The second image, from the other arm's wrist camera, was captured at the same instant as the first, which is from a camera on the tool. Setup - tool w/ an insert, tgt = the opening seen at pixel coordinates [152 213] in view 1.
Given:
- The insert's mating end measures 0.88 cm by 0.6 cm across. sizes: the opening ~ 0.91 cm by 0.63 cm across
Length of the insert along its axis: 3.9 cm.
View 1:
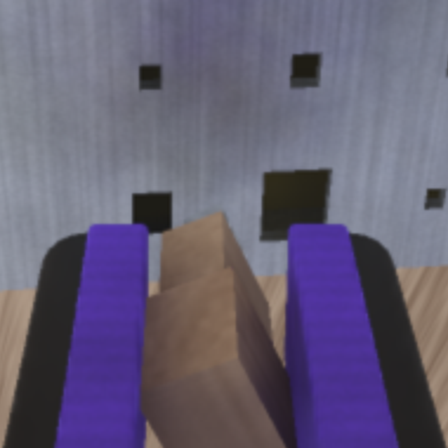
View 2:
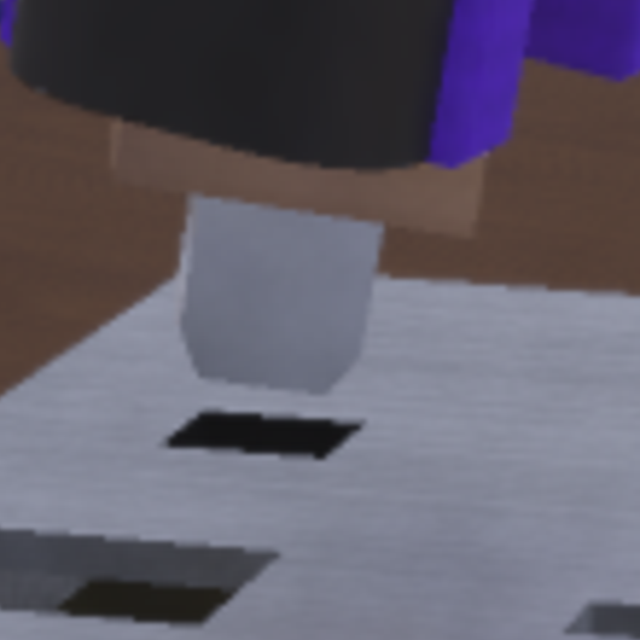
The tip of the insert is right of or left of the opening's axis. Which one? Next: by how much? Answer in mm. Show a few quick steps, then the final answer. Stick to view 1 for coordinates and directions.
Tip at (214, 224), opening at (152, 213)
Gap along the axis ≈ 6.2 mm
Pushed straight in, it lands at (210, 193)
Its miss has a component of 59.9 px right
Scale that way ≈ 6.43 px/mm
Offset = 59.9 / 6.43 = 9.3 mm
Final answer: 9.3 mm right

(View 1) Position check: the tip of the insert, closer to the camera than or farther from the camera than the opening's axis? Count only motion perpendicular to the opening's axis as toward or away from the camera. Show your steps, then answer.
View 1: tip at (214, 224), opening at (152, 213)
View 2: tip at (259, 374), opening at (263, 434)
Let g be the gap along the axis, d the offset away from view 1's camera, and s the offset to the right in view 1
s ≈ 9.3 mm
In view 1 it looks 2.2 mm out along the axis: 0.74 g + 0.68 d - 0.03 s = 2.2
In view 2 it looks 0.0 mm across the axis (right is positive): -0.95 d - 0.32 s = 0.0
Solving: g = 6.2 mm, d = -3.1 mm
Final answer: Closer

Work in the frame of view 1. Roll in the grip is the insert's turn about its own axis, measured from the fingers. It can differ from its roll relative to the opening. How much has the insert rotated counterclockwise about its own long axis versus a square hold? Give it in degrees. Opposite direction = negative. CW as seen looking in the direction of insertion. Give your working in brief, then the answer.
Across its tip, its midline runs from (201, 229) to (227, 220)
Square in the fingers, that would run from (200, 224) to (228, 224)
So it's rolled about 24° counterclockwise
Final answer: +24

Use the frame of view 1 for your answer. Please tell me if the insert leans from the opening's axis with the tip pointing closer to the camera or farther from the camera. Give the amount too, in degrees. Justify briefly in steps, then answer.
If it were straight, the insert would be seen about 48° from end-on
It's seen about 37° from end-on
Its back end leans 48 - 37 = 11° closer to the camera, so its tip points farther from the camera
Final answer: 11 degrees farther

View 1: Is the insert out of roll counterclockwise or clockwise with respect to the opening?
Counterclockwise

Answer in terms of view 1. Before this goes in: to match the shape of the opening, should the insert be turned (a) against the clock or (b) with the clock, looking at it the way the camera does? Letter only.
b

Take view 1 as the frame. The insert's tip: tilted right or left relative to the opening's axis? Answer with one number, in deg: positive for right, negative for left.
+4

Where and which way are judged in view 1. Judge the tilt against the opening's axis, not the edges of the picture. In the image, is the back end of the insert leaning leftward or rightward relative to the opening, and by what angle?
Leftward, 4°
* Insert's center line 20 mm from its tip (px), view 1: (217, 322)
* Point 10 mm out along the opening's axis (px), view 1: (155, 266)
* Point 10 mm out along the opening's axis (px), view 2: (252, 248)
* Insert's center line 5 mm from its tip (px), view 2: (275, 278)
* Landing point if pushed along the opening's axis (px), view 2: (266, 493)

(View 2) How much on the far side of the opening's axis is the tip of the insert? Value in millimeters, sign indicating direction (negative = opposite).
-9.8

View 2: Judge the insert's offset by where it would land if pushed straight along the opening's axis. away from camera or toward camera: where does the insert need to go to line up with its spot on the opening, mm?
away from camera, 9.8 mm
